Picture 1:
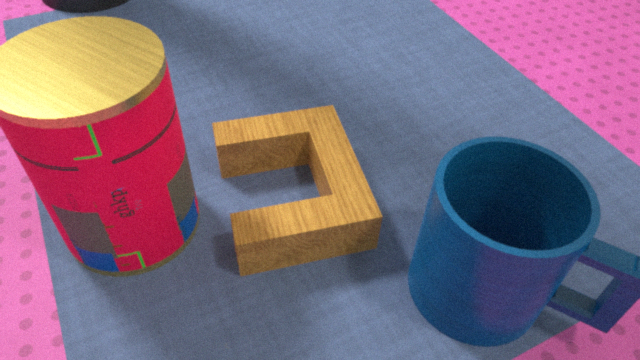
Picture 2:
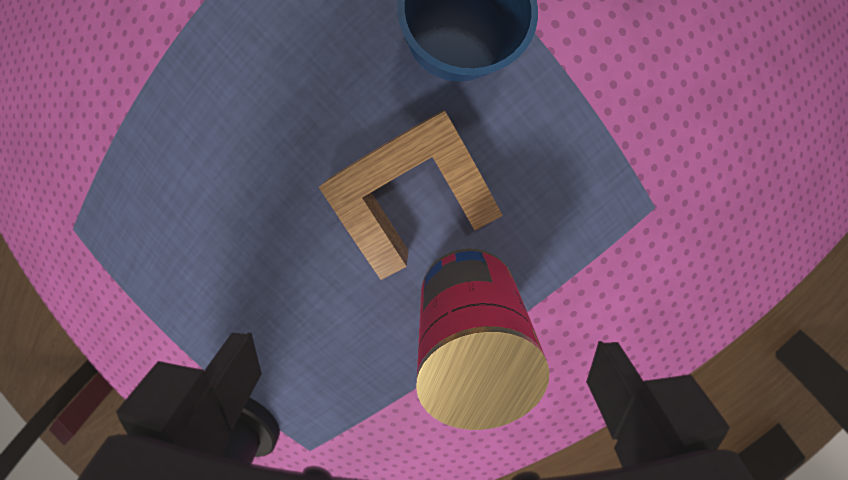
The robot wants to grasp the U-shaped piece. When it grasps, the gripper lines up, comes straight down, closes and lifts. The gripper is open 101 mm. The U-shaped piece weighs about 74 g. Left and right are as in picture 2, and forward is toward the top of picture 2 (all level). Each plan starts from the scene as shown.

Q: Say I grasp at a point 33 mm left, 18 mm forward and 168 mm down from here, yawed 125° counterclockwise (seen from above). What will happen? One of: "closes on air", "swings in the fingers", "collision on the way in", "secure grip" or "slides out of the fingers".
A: secure grip

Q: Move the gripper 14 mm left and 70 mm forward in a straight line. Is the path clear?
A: Yes

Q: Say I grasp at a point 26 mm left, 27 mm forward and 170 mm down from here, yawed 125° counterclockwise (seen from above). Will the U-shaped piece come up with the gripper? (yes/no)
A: yes

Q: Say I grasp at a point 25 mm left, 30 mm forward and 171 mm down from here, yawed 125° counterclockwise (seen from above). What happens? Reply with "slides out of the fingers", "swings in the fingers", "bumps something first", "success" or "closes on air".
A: success

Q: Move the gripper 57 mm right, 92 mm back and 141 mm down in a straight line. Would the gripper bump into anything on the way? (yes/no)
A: yes

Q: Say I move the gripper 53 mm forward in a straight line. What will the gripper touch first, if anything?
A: Nothing

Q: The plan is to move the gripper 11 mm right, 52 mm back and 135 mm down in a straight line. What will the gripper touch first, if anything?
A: The can

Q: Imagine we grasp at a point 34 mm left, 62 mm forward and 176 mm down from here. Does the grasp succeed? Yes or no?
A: No

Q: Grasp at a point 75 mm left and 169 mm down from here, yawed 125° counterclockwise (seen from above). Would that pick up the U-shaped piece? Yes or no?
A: No

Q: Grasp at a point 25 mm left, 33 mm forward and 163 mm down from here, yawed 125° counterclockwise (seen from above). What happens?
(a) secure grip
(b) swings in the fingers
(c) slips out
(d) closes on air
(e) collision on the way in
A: a

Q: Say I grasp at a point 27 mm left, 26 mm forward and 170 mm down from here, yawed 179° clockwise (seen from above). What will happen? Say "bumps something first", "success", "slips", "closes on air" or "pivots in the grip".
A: bumps something first

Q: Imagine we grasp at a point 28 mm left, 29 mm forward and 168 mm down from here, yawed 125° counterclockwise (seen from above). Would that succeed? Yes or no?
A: Yes

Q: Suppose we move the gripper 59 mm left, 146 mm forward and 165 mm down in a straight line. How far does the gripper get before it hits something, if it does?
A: About 148 mm
